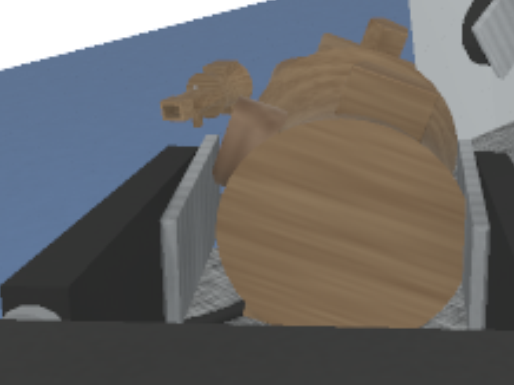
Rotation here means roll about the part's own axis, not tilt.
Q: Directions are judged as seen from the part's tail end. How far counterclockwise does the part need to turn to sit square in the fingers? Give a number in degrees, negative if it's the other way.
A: 19
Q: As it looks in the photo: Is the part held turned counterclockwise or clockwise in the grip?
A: Clockwise
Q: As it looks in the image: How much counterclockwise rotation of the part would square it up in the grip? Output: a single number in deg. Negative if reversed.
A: 19
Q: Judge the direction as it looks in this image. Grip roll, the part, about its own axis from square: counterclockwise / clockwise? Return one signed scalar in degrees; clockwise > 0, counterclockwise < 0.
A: 19
